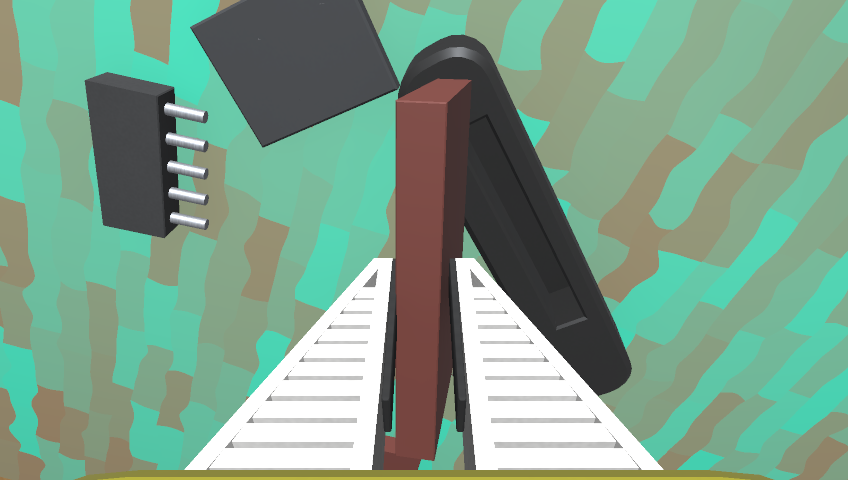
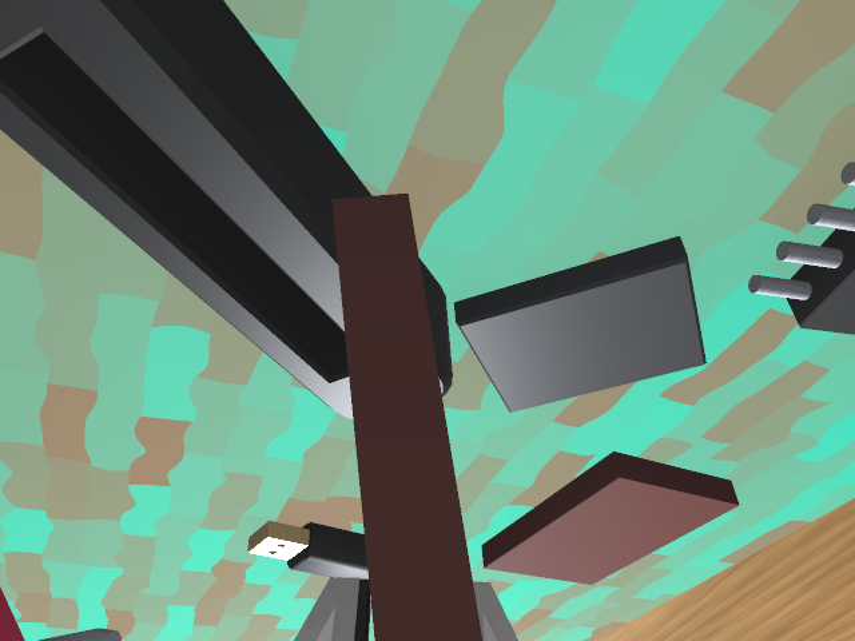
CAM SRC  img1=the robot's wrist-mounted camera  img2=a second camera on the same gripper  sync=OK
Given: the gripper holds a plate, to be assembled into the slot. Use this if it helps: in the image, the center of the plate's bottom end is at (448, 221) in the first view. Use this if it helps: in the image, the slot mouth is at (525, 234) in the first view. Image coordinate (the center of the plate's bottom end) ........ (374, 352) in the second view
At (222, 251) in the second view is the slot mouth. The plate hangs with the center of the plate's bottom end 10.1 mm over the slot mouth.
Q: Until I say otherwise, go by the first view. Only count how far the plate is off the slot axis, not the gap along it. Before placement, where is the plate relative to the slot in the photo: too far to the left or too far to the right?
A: It's too far to the left.

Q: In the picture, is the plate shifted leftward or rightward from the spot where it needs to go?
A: It's shifted leftward.

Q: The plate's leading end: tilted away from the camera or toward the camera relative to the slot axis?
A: Away

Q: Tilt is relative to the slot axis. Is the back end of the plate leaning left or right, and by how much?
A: Left, 4°

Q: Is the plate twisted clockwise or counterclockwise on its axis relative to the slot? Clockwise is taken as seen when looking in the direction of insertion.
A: Clockwise

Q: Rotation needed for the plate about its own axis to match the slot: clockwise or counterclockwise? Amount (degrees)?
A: 29 degrees counterclockwise

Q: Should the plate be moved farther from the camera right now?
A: Yes
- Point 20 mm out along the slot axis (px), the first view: (534, 280)
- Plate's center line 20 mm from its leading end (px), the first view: (435, 256)
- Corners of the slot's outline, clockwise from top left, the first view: (454, 133), (485, 117), (584, 318), (557, 327)
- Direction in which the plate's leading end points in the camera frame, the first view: [0.17, -0.36, 0.92]
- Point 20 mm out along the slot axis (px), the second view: (198, 383)
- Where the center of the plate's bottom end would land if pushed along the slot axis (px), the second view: (374, 292)
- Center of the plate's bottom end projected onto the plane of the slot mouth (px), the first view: (449, 201)

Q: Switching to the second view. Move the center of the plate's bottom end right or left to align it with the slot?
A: Left

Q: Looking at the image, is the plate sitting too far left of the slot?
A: No

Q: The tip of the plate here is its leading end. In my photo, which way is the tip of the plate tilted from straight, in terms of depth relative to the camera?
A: Toward the camera

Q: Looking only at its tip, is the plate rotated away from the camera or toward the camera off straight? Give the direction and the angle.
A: Toward the camera, 8°
